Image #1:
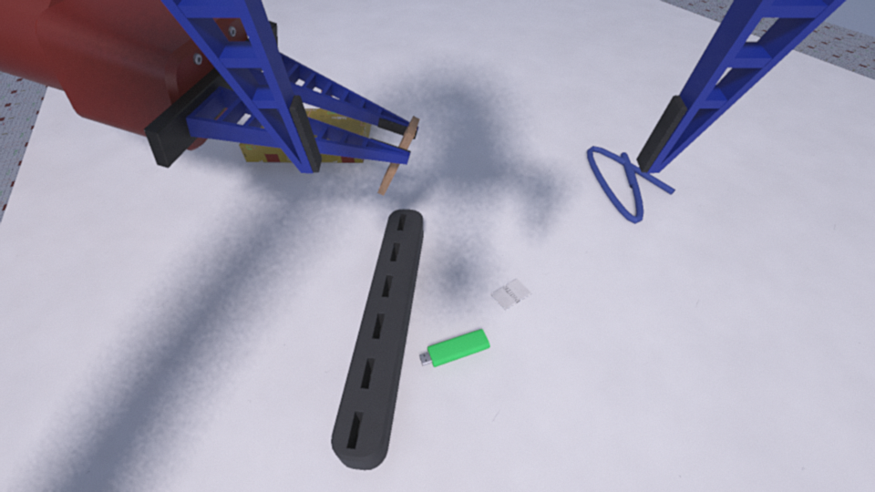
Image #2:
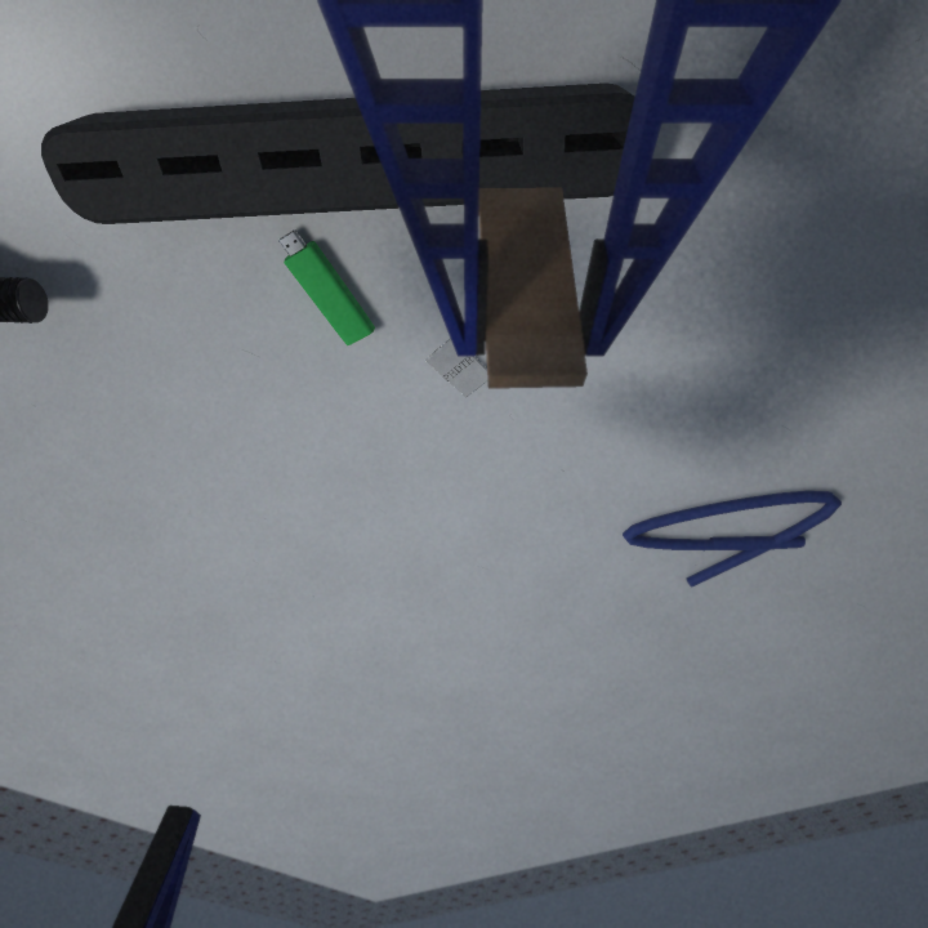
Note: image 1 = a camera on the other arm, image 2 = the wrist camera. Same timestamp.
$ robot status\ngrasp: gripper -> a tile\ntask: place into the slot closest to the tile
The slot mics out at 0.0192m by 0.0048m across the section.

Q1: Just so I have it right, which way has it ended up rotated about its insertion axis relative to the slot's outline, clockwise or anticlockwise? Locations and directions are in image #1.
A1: Clockwise
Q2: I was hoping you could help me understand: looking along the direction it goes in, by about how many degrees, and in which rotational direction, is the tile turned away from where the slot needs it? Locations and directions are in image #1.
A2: 3° clockwise
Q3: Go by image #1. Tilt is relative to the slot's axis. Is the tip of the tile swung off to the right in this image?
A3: No.
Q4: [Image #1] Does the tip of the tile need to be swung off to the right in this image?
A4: Yes.
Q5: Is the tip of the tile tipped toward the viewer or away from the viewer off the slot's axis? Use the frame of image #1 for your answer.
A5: away
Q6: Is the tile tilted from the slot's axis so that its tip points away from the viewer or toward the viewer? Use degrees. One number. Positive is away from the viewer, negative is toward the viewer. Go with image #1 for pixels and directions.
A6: 7
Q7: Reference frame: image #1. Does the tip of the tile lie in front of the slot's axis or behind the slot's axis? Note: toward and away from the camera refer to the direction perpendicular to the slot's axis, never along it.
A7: behind
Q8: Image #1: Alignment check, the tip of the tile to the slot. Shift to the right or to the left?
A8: right
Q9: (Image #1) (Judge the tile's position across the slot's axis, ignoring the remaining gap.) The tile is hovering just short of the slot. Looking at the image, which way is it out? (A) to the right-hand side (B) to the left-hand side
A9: B
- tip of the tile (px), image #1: [383, 185]
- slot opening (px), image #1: [395, 251]
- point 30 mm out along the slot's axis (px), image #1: [391, 224]
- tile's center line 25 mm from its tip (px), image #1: [397, 157]
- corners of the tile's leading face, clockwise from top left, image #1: [384, 175], [390, 178], [383, 196], [377, 193]
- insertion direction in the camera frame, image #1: [-0.01, 0.66, 0.75]
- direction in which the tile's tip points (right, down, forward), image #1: [-0.43, 0.56, 0.71]
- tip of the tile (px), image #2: [519, 195]
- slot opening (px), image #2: [493, 148]
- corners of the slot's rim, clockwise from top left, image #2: [462, 141], [523, 137], [523, 154], [463, 158]
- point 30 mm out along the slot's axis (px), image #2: [498, 172]
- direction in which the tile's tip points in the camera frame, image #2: [-0.03, -0.91, 0.40]
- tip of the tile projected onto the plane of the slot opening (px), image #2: [502, 136]
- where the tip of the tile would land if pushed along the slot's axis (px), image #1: [392, 248]
